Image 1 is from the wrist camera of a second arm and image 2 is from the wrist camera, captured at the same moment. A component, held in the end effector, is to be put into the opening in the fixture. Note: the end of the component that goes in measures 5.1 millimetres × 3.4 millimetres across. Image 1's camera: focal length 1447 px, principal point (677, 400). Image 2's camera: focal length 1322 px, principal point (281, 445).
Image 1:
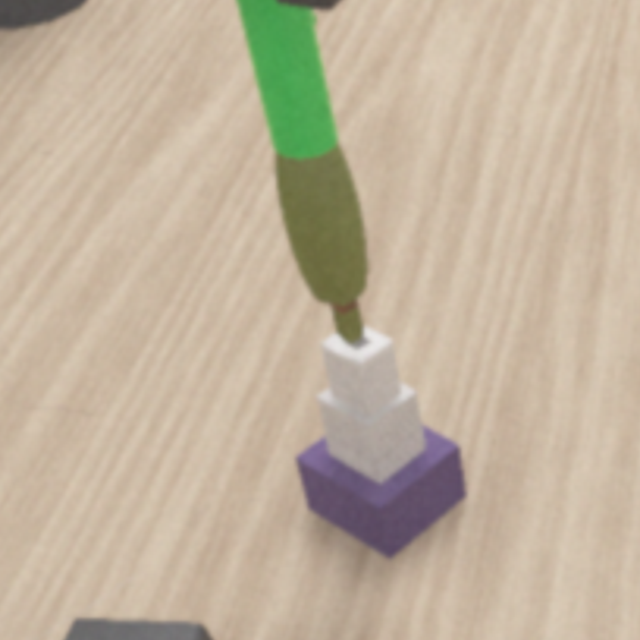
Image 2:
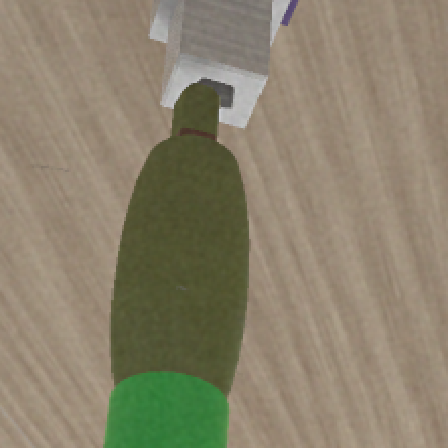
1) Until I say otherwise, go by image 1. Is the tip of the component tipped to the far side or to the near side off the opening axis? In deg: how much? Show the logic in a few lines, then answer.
Tip at (350, 338)
50 mm back along its center line: (295, 100)
If it were straight, that would be at (302, 93)
The difference has a component of 5.6 px to the near side
At about 3.03 px/mm, that's 5.6 / 3.03 = 1.8 mm
Its back end leans asin(1.8 / 50) = 2° that way, so its tip points to the far side
So: Far side, 2°
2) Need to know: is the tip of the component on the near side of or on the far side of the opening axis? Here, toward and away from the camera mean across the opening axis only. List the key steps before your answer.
Image 1: tip at (350, 338), opening at (356, 340)
Image 2: tip at (200, 92), opening at (213, 93)
Let g be the gap along the axis, d the offset away from image 1's camera, and s the offset to the right in image 1
s ≈ -0.9 mm
In image 1 it looks 0.5 mm out along the axis: 0.8 g + 0.61 d = 0.5
In image 2 it looks -1.4 mm across the axis (right is positive): 0.64 d - 0.77 s = -1.4
Solving: g = 3.1 mm, d = -3.3 mm
So: Near side
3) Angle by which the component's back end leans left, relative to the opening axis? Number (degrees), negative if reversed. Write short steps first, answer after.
Tip at (350, 338)
50 mm back along its center line: (295, 100)
If it were straight, that would be at (302, 93)
The difference has a component of 8.0 px left
At about 6.41 px/mm, that's 8.0 / 6.41 = 1.2 mm
Its back end leans asin(1.2 / 50) = 1° that way, so its tip points right
So: +1
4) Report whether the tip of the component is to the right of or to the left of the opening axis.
Left
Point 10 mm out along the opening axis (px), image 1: (348, 297)
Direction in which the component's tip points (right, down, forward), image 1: [0.02, 0.73, 0.68]
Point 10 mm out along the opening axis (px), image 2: (207, 159)
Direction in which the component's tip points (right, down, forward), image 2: [0.03, -0.83, 0.56]
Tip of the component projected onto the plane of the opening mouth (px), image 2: (202, 71)
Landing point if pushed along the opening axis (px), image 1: (353, 352)
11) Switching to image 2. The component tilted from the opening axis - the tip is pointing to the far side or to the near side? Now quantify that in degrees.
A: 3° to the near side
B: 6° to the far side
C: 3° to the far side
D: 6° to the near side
C
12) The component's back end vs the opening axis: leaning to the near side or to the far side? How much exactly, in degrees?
Near side, 3°
